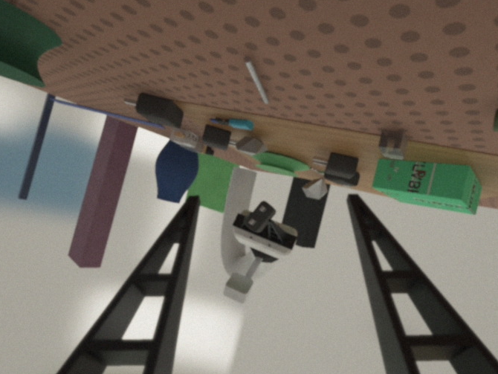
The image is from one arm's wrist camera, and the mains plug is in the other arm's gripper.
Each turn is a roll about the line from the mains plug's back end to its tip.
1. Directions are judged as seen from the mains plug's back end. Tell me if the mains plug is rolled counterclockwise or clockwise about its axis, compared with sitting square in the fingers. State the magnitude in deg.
18° counterclockwise

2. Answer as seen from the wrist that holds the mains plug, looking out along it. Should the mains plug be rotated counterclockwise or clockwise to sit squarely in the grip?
Clockwise

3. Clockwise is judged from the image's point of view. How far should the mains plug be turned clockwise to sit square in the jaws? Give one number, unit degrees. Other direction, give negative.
-18

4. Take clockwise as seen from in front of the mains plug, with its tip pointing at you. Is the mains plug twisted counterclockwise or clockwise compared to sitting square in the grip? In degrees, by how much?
18° clockwise
